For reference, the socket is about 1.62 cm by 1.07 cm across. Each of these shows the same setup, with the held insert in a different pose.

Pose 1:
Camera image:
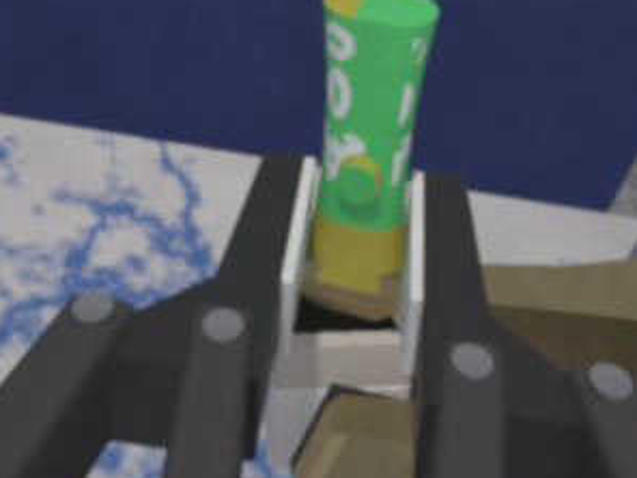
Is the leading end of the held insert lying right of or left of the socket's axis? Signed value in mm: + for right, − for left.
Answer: 2
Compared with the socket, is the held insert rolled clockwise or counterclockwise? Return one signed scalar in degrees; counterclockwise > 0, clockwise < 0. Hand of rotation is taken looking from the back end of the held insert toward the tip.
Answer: -20
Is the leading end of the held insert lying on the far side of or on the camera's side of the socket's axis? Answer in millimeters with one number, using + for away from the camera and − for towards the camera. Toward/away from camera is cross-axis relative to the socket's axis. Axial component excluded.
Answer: -1
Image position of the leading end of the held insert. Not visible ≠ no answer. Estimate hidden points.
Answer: (351, 299)

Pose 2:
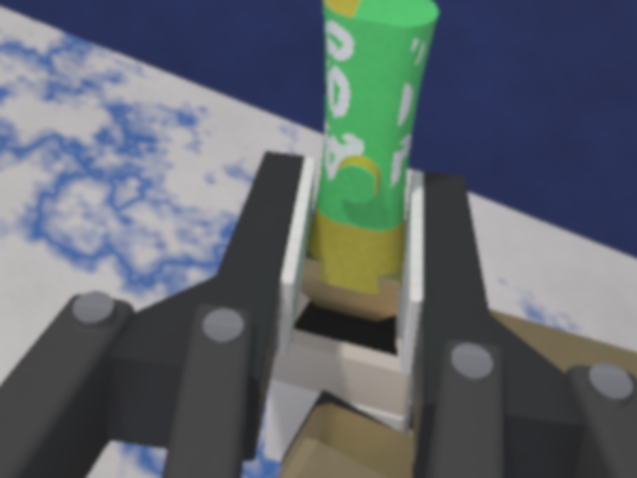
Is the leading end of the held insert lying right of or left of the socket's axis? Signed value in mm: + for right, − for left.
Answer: 0
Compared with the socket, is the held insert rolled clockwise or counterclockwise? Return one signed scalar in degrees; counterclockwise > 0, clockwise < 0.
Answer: 0
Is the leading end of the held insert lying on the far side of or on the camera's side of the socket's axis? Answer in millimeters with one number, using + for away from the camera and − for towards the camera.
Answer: 0
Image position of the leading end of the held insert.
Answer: (351, 299)

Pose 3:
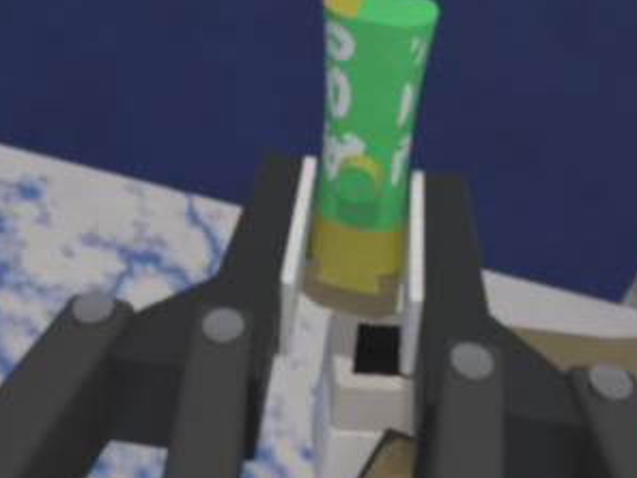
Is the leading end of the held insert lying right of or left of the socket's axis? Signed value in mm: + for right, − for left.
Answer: -8
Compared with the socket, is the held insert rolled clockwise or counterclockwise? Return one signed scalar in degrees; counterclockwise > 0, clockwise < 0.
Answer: -18
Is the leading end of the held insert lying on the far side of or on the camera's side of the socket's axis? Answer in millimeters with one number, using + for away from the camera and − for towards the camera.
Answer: -6
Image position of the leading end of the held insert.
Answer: (351, 299)

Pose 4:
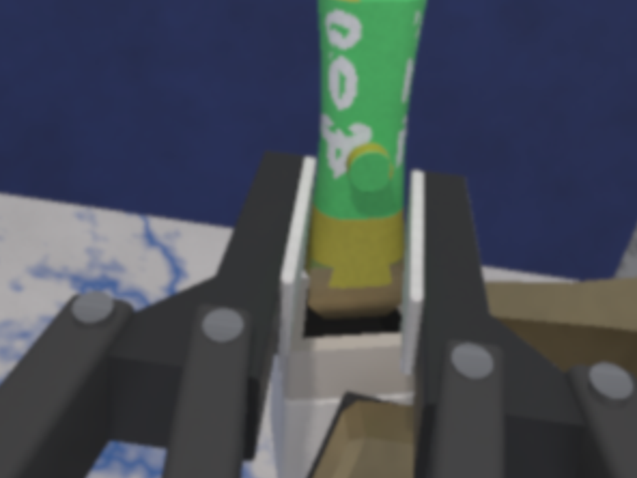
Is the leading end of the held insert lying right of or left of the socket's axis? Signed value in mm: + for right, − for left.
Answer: 0
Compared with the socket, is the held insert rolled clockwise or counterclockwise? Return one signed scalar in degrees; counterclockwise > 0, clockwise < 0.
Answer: 0
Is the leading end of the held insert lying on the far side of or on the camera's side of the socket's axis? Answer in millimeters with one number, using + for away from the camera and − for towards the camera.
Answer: 0
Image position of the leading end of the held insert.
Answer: (351, 303)

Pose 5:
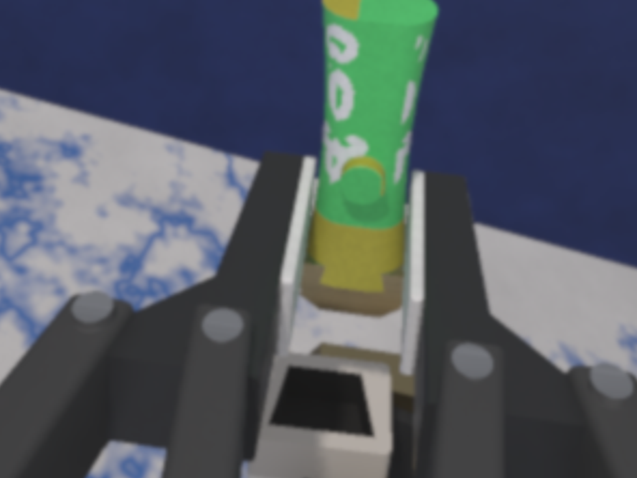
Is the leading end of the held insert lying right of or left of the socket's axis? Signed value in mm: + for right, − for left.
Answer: 2
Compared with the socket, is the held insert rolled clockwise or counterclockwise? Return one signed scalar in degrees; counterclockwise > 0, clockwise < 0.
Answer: -3
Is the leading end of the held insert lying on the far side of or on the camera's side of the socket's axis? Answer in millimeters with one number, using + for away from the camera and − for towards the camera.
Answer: 2
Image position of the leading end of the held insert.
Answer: (350, 299)

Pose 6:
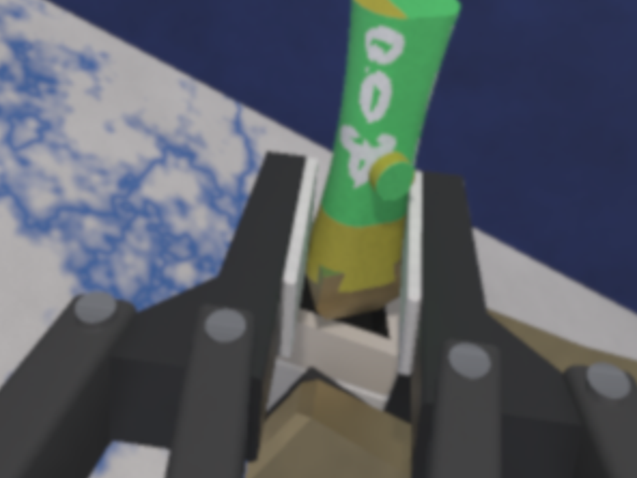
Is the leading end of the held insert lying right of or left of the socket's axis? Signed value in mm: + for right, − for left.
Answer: 1
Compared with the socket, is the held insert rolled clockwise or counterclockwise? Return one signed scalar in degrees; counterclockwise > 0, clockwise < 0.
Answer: 32
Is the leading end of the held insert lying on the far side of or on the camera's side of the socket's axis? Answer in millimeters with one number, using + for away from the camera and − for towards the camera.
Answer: -2
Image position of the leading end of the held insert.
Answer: (344, 300)
